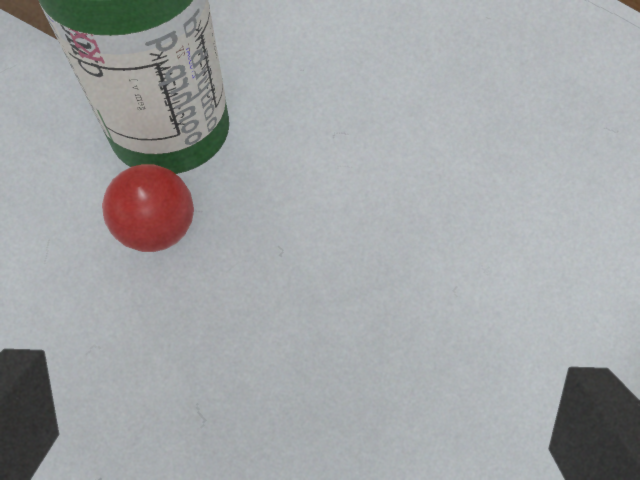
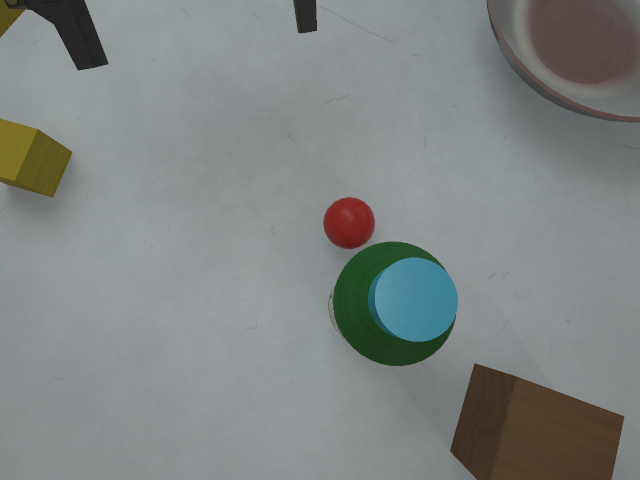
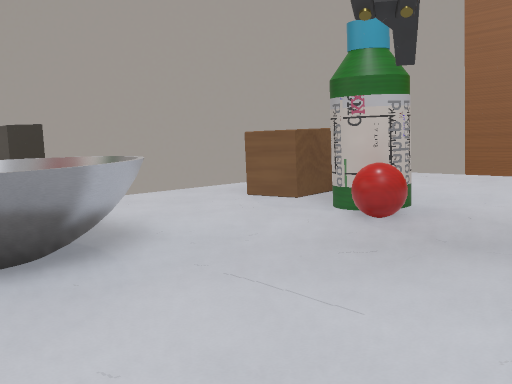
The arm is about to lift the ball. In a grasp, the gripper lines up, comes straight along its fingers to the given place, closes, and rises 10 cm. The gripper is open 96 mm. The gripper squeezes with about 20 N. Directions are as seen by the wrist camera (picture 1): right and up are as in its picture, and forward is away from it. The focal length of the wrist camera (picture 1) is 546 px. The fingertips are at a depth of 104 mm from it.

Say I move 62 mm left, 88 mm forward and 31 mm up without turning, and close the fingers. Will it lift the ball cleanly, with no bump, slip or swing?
No

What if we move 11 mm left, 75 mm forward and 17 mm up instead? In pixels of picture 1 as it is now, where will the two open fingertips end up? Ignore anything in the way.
(131, 277) and (425, 287)
